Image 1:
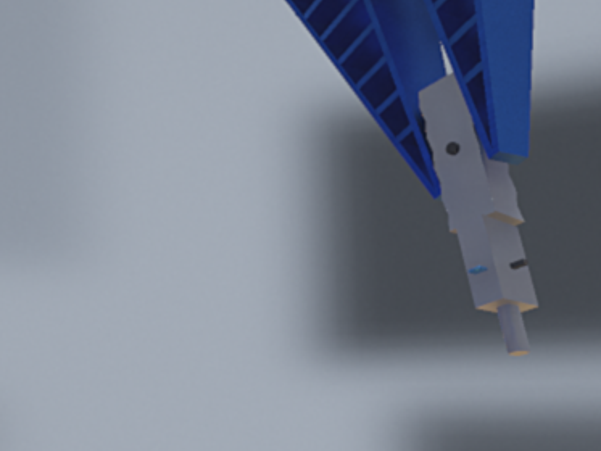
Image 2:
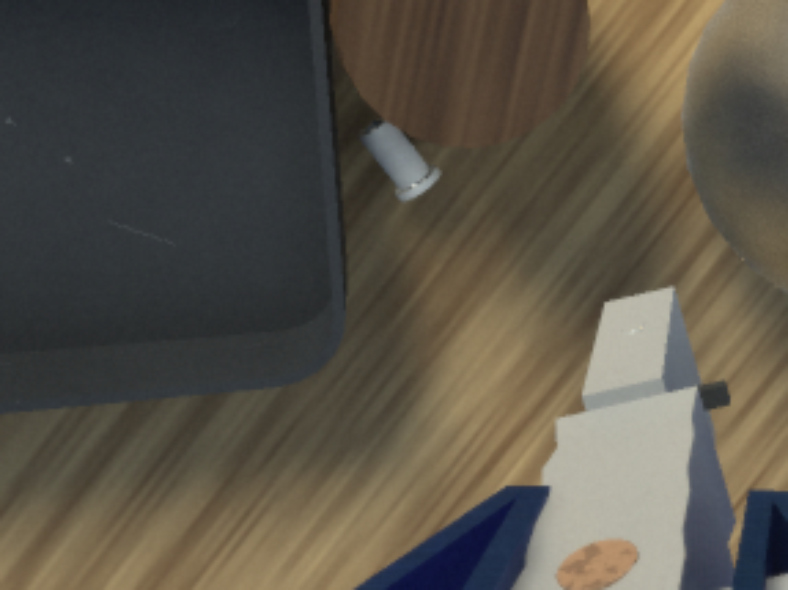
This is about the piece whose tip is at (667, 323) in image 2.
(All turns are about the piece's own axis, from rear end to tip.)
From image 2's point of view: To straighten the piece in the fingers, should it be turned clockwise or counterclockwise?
Clockwise
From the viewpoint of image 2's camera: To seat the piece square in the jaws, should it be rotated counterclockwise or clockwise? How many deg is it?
Clockwise, 14°
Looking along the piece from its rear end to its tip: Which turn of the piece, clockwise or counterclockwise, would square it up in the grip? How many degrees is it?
Clockwise, 14°
